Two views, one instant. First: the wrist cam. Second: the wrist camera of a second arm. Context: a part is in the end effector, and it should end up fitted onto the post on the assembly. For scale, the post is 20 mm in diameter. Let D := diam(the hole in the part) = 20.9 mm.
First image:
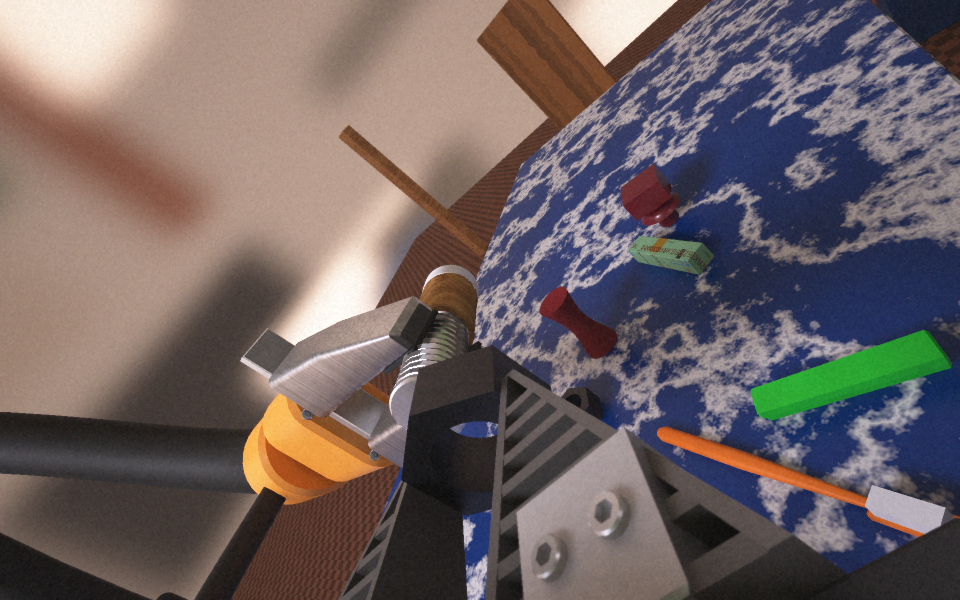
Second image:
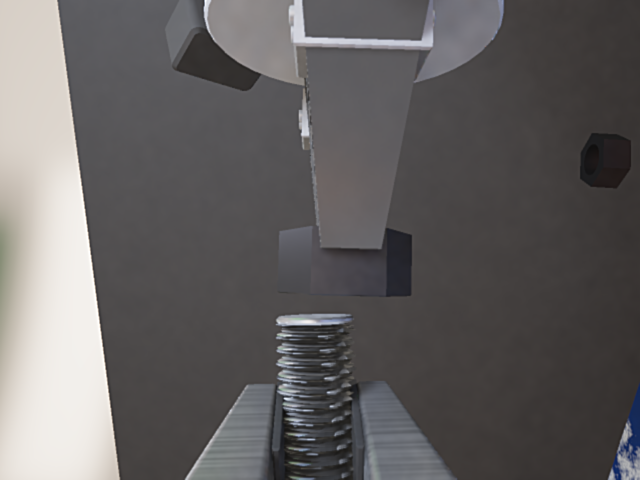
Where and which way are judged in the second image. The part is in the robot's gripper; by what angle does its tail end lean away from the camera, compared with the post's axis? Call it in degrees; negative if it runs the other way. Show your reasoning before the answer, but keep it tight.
If it were straight, the part would be seen about 89° from end-on
It's seen about 89° from end-on
Its tail end leans 89 - 89 = 0°
So: 0
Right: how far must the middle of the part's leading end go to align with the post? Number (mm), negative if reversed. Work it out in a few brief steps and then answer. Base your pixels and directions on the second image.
Leading end at (344, 294), post at (315, 315)
Gap along the axis ≈ 5.0 mm
Pushed straight on, it lands at (344, 312)
Its miss has a component of 29.8 px right
Scale that way ≈ 3.82 px/mm
Offset = 29.8 / 3.82 = 7.8 mm
So: -7.8
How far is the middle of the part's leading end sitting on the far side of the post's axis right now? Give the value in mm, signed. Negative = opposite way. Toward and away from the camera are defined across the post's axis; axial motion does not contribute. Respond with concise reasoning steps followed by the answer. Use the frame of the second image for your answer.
The second image: leading end at (344, 294), post at (315, 315)
The first image: leading end at (479, 406), post at (424, 408)
Let g be the gap along the axis, d the offset away from the second image's camera, and s the offset to the right in the second image
s ≈ 7.8 mm
In the second image it looks 5.7 mm out along the axis: 1.0 g + 0.05 d = 5.7
In the first image it looks -3.1 mm out along the axis: 0.63 g - 0.69 d + 0.37 s = -3.1
Solving: g = 5.0 mm, d = 13.3 mm
So: 13.3
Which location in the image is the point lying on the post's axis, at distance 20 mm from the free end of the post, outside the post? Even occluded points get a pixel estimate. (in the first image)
(412, 464)
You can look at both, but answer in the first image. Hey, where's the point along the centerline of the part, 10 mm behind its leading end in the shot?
(479, 435)
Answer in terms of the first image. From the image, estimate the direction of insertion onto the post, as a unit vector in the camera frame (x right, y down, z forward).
[0.03, -0.41, 0.91]
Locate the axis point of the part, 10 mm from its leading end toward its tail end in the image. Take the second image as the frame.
(345, 258)
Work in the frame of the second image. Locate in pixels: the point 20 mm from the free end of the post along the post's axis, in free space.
(313, 236)
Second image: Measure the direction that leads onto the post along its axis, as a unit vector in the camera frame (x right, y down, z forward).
[0.02, 0.99, -0.10]
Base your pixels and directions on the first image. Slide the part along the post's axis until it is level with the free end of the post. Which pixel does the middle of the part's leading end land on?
(479, 394)
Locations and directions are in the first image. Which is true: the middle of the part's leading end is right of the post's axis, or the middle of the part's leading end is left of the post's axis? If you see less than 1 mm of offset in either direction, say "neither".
Right
